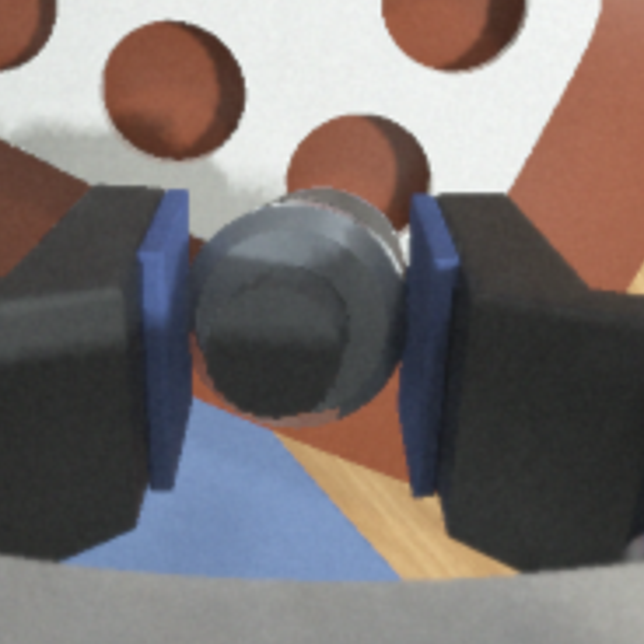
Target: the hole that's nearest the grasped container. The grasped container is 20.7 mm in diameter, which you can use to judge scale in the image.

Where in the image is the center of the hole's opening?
(359,184)
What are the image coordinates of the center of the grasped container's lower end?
(321,269)
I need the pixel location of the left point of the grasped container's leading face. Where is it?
(254,275)
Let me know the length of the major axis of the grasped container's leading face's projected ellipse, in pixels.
135 px
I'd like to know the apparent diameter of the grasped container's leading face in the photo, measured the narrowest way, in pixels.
131 px
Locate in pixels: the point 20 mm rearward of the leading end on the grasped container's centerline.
(305,296)
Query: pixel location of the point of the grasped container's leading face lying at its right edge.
(388,262)
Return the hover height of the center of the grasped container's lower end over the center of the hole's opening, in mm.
40.2 mm
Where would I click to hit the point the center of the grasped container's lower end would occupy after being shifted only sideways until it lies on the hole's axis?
(376,286)
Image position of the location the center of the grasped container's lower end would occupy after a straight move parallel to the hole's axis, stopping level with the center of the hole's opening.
(317,170)
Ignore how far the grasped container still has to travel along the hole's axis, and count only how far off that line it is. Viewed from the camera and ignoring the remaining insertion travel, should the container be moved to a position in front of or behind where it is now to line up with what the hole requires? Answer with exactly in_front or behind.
behind
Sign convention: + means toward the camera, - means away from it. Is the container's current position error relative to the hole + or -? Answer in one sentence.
The error is +.
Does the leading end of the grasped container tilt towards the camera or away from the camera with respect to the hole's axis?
Away
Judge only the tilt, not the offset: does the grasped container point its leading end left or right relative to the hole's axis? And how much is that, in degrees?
Right, 4°
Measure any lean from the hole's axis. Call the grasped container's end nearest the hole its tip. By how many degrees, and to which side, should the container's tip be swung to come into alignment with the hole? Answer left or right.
4 degrees, left
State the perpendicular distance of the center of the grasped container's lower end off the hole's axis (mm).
7.2 mm
